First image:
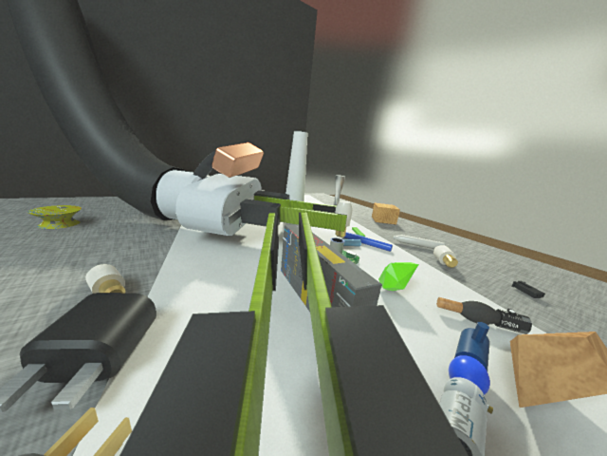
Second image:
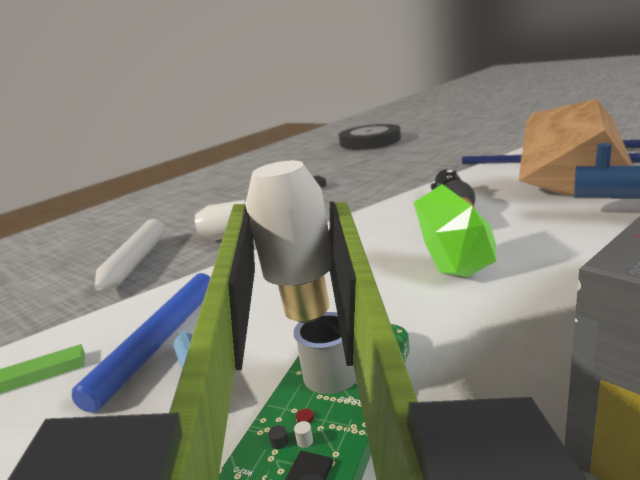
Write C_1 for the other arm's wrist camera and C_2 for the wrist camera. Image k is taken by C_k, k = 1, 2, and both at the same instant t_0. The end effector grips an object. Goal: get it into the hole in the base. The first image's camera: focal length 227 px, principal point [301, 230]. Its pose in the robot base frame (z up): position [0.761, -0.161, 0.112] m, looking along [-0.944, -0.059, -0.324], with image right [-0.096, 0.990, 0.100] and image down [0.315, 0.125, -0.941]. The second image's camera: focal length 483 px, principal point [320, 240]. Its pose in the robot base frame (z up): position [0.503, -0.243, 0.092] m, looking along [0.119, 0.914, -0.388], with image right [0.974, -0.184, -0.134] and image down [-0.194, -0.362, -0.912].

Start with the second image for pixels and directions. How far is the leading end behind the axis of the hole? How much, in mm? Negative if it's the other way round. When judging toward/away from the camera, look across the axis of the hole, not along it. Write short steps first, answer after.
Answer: The second image: leading end at [308, 313], hole at [324, 328]
The first image: leading end at [339, 236], hole at [337, 240]
Let g be the gap along the axis, d the offset away from the second image's camera, and s the offset to the right in the second image
s ≈ -3.5 mm
In the second image it looks 4.6 mm out along the axis: 0.84 g + 0.55 d + 0.01 s = 4.6
In the first image it looks 2.2 mm across the axis (right is positive): 1.0 d + 0.02 s = 2.2
Solving: g = 4.0 mm, d = 2.3 mm
So: 2.3
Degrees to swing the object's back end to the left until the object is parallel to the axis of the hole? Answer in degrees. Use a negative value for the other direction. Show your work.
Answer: Leading end at [308, 313]
30 mm back along its center line: [286, 208]
If it were straight, that would be at [290, 207]
The difference has a component of 4.3 px to the left
At about 4.17 px/mm, that's 4.3 / 4.17 = 1.0 mm
Its back end leans asin(1.0 / 30) = 2° that way, so its leading end points to the right
So: -2
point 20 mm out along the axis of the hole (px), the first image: [340, 223]
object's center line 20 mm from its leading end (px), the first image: [342, 219]
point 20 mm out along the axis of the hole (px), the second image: [313, 261]
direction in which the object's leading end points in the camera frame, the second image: [0.17, 0.90, 0.40]
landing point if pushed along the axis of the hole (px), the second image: [310, 326]
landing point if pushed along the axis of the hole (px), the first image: [339, 239]
